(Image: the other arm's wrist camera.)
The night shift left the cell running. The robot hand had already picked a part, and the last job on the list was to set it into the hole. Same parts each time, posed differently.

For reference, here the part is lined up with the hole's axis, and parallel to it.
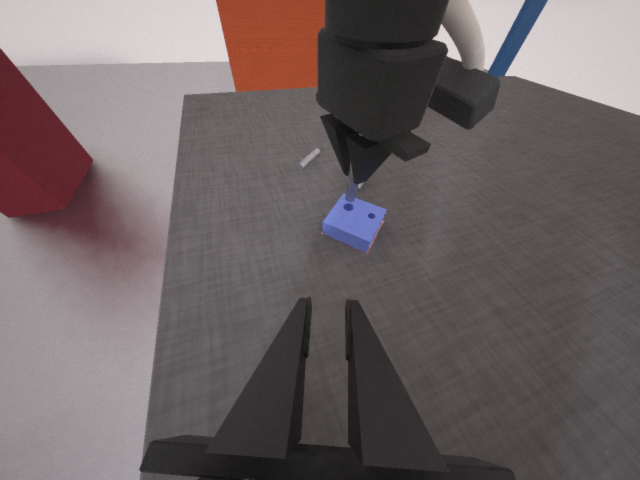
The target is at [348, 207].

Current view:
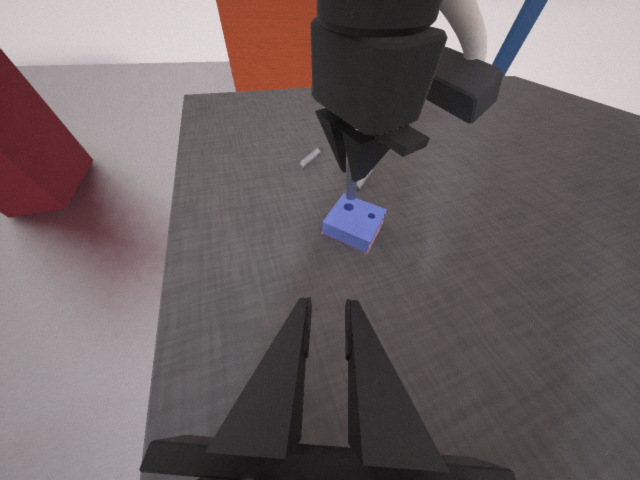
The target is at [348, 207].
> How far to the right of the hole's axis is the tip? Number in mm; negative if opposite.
0
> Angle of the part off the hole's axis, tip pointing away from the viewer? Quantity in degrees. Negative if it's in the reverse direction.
1

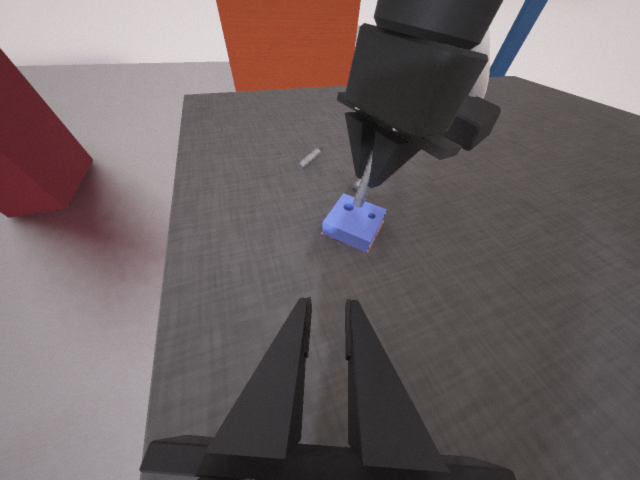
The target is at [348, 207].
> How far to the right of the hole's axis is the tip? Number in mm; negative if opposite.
8
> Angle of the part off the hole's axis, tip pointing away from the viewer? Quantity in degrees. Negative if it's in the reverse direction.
-8

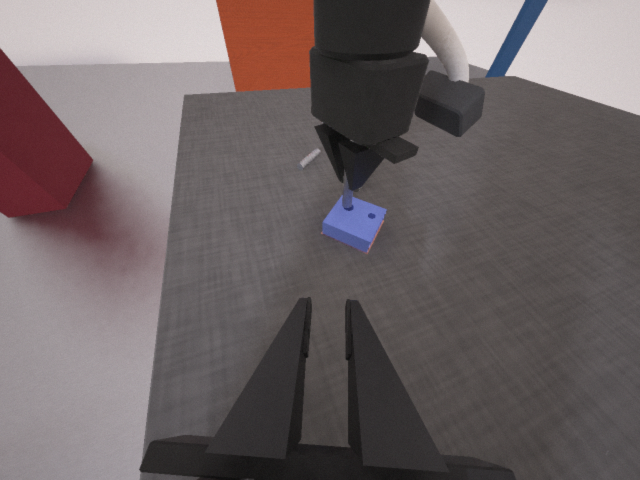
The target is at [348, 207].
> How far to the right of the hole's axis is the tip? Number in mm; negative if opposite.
-2
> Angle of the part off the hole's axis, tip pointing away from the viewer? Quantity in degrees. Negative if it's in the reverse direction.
-2

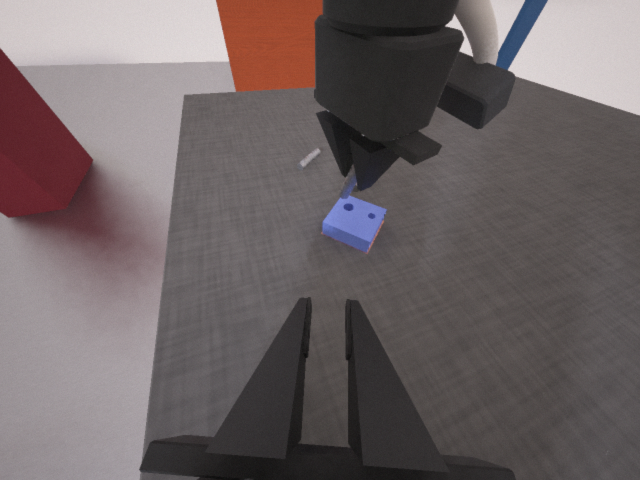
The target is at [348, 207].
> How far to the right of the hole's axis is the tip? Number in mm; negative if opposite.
-7
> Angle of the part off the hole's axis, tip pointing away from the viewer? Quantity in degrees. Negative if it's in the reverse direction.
14

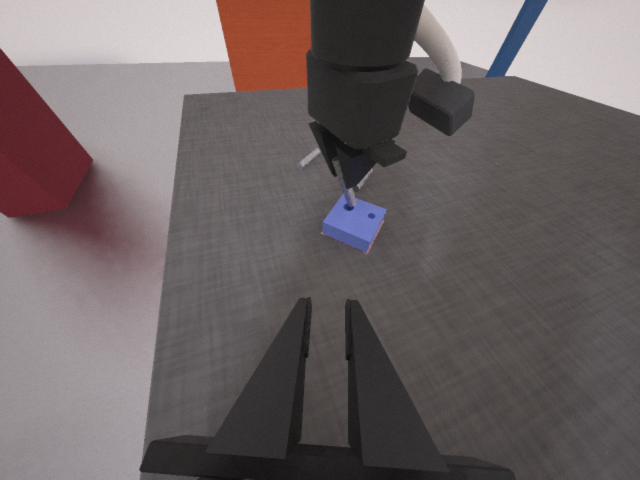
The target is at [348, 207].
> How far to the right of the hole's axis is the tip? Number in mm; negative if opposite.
3
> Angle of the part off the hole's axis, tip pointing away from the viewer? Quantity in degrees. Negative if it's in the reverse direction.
-8

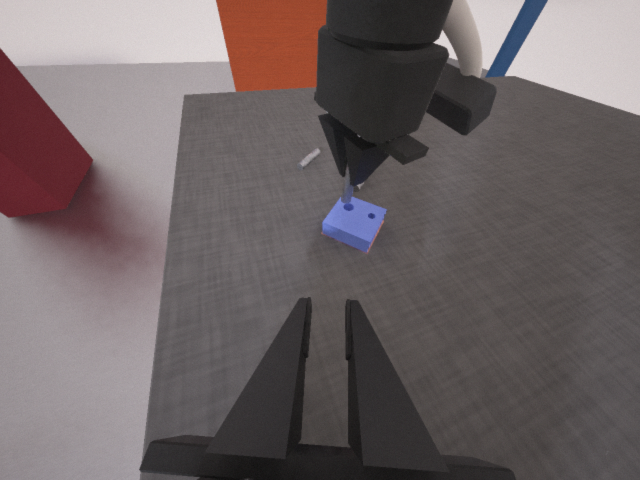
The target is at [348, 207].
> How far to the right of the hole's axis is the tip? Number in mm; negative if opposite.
-4
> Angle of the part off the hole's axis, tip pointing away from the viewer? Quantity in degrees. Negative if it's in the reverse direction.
-1
